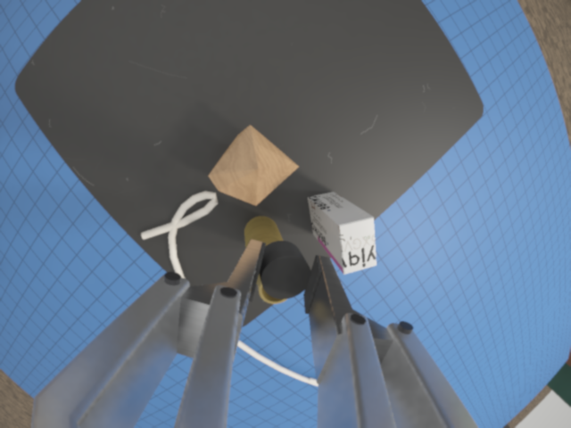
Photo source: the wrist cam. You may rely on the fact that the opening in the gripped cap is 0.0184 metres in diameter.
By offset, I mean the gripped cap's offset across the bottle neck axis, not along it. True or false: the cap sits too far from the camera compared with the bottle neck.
False

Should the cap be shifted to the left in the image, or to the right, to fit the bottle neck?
It should be shifted to the left.

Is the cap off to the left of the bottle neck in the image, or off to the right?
It's off to the right.

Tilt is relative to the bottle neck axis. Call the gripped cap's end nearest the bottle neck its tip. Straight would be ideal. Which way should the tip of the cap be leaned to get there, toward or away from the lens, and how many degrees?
Away from the lens, 4°
